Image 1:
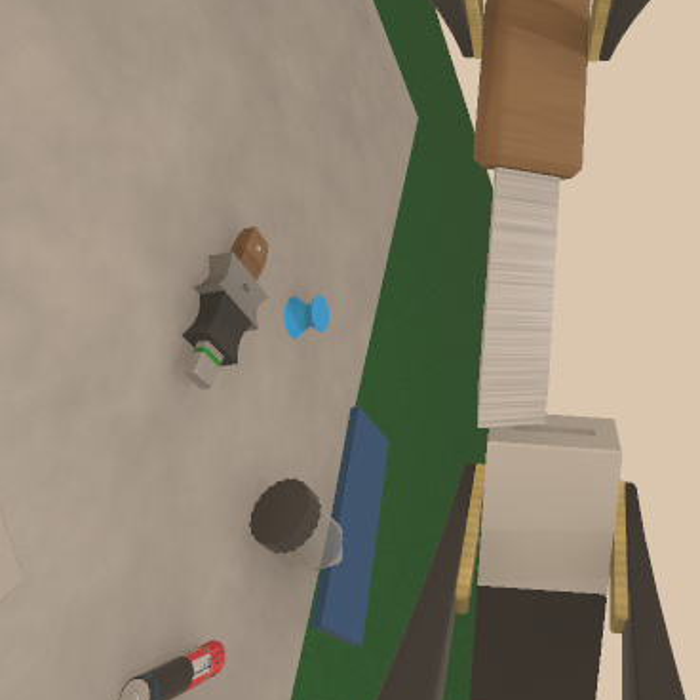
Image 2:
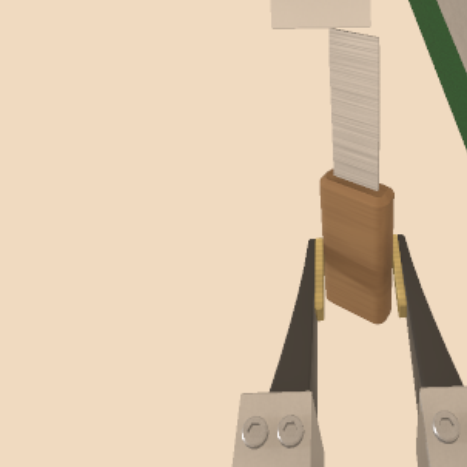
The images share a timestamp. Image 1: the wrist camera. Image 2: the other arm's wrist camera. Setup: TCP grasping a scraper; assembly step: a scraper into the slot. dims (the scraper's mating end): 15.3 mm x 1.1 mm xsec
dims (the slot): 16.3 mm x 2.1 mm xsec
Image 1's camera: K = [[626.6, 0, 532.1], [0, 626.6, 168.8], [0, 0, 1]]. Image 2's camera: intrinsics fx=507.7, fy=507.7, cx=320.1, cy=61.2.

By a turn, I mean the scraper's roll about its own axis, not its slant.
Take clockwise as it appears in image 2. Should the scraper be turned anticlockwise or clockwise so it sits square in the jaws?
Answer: Anticlockwise
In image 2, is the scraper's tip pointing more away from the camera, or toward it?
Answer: Toward
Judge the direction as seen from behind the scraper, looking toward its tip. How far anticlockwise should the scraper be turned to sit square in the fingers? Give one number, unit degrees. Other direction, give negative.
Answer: -31
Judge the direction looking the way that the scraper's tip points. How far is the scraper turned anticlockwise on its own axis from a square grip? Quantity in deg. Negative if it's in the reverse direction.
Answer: 31
